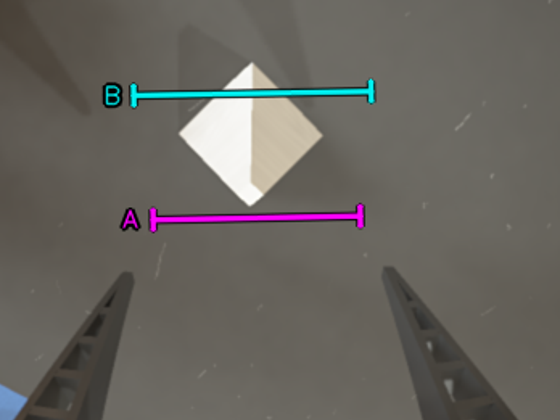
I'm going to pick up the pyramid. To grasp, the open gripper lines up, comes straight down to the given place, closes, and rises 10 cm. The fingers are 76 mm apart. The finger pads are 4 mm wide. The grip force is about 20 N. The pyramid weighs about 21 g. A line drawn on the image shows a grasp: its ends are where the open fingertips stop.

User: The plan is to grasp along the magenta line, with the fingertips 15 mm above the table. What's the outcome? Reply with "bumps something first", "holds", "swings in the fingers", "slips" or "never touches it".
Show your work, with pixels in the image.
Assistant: Open fingertips: (153, 219) and (360, 216)
Way in: clear.
Between the pads: nothing. They close 6 mm to the side of it.
Answer: never touches it
